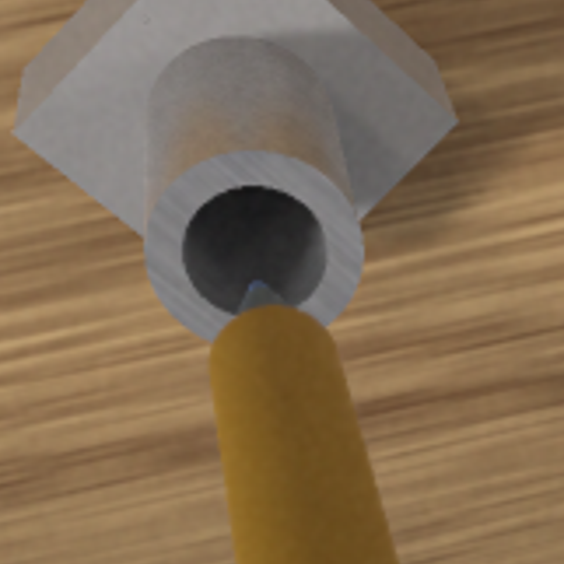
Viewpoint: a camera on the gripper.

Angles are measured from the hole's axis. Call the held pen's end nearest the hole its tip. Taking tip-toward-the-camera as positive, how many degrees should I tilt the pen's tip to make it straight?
3 degrees
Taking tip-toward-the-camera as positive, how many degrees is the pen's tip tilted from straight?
-3 degrees
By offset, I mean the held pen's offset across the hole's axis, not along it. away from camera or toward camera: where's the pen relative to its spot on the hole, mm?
toward camera, 3.2 mm
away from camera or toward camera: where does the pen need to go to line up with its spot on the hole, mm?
away from camera, 3.2 mm
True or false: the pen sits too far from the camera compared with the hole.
False
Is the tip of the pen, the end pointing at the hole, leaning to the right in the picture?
No
